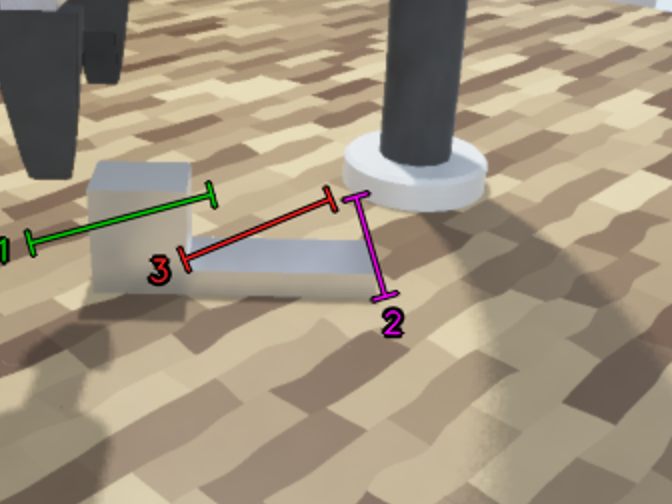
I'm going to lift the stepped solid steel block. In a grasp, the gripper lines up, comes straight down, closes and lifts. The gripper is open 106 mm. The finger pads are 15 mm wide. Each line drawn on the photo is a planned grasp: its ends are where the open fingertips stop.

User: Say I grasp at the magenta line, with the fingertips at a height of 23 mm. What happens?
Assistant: The fingers miss it, and close on air.
